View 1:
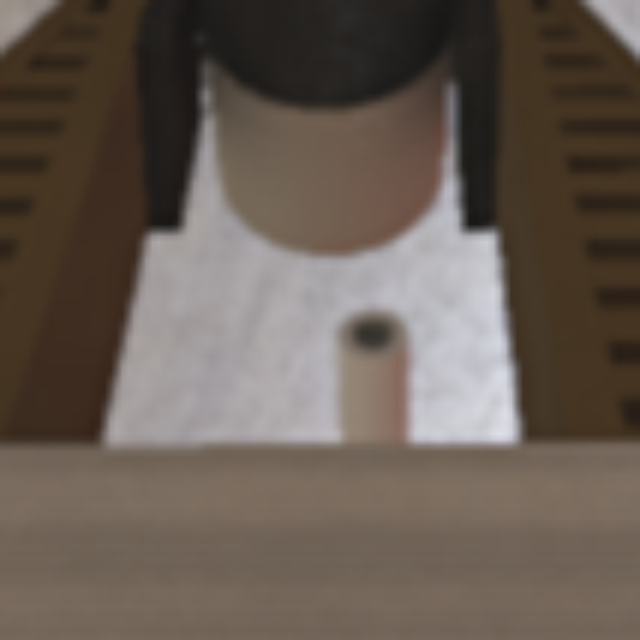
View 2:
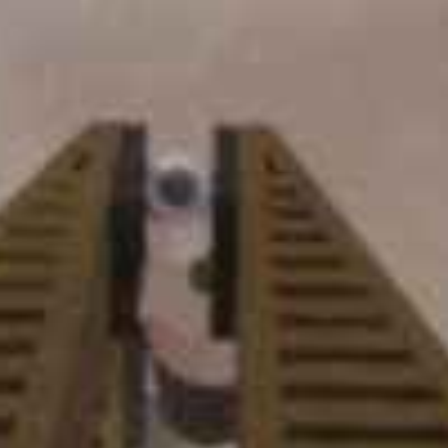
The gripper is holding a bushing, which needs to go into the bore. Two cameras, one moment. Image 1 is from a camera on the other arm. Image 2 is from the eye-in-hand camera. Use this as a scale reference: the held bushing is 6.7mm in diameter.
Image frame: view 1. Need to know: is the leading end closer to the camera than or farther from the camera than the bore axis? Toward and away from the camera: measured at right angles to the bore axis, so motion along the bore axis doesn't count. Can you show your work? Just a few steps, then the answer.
View 1: leading end at (373, 334), bore at (332, 161)
View 2: leading end at (184, 233), bore at (213, 271)
Let g be the gap along the axis, d the offset away from view 1's camera, and s the offset to the right in view 1
s ≈ 3.3 mm
In view 1 it looks 16.2 mm out along the axis: 0.6 g - 0.8 d + 0.01 s = 16.2
In view 2 it looks 4.4 mm out along the axis: 0.38 g + 0.92 d + 0.04 s = 4.4
Solving: g = 21.4 mm, d = -4.2 mm
Final answer: closer
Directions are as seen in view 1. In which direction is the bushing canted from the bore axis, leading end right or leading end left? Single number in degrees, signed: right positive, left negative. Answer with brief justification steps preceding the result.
Leading end at (373, 334)
10 mm back along its center line: (373, 411)
If it were straight, that would be at (373, 388)
The difference has a component of 0.6 px left
At about 10.33 px/mm, that's 0.6 / 10.33 = 0.1 mm
Its back end leans asin(0.1 / 10) = 1° that way, so its leading end points right
Final answer: 1
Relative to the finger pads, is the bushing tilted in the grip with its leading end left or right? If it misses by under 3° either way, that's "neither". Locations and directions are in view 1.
neither
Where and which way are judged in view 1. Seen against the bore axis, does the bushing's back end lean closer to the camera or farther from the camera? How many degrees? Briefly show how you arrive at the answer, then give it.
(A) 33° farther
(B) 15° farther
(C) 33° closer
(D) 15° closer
Leading end at (373, 334)
10 mm back along its center line: (373, 411)
If it were straight, that would be at (373, 388)
The difference has a component of 24.0 px closer to the camera
At about 9.29 px/mm, that's 24.0 / 9.29 = 2.6 mm
Its back end leans asin(2.6 / 10) = 15° that way, so its leading end points farther from the camera
Final answer: D
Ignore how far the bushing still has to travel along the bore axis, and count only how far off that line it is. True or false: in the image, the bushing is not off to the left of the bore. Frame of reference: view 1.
True
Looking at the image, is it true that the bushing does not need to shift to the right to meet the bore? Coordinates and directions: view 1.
Yes
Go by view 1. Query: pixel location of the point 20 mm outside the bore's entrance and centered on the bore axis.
(337, 290)
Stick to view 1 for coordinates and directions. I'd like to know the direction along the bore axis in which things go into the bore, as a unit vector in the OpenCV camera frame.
[0.00, -0.69, -0.72]
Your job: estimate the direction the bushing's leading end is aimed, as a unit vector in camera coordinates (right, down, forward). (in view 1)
[-0.01, -0.85, -0.52]
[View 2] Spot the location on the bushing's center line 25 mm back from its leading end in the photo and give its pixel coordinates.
(178, 193)
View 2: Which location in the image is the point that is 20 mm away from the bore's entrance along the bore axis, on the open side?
(213, 207)
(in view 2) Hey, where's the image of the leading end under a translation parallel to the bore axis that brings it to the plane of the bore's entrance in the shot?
(187, 298)
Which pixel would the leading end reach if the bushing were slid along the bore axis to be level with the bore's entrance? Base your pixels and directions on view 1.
(371, 199)
